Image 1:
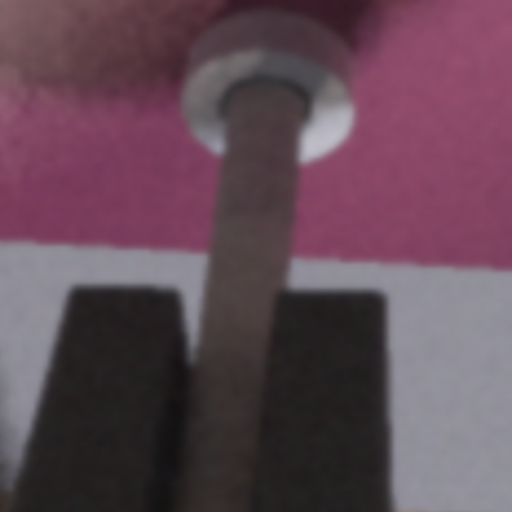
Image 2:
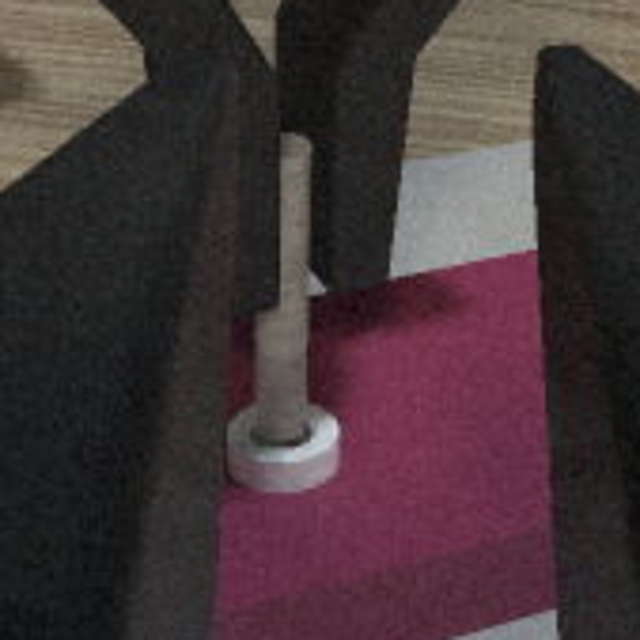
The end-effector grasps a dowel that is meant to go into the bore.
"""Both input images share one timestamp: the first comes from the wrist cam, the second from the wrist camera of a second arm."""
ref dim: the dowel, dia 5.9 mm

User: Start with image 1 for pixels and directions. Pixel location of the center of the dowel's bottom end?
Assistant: (266, 107)

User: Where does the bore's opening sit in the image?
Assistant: (267, 109)

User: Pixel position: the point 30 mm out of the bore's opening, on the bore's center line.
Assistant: (222, 470)

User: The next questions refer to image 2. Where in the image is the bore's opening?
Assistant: (282, 430)

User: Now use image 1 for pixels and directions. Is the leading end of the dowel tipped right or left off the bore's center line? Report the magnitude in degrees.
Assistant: 0 degrees

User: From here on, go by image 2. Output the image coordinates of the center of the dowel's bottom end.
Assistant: (280, 424)

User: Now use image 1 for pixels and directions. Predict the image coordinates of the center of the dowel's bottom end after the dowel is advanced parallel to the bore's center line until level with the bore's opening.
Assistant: (267, 103)

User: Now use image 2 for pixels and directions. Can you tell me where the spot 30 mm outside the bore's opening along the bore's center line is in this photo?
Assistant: (276, 199)

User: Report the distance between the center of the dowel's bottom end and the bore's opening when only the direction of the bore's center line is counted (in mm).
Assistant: 0.4 mm

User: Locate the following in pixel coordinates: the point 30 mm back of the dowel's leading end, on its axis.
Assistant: (283, 204)

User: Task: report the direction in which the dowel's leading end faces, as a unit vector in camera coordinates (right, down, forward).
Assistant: [-0.04, 0.86, 0.51]

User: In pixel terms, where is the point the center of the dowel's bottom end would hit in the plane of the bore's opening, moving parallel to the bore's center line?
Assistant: (280, 427)

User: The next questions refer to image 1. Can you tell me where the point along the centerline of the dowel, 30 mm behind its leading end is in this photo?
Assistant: (222, 493)

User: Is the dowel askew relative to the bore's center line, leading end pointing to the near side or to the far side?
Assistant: near side

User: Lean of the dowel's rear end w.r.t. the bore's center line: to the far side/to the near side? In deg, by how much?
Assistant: far side, 5 degrees

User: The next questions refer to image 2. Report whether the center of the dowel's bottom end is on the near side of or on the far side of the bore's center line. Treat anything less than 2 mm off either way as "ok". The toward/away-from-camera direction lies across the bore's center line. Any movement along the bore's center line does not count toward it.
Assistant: ok
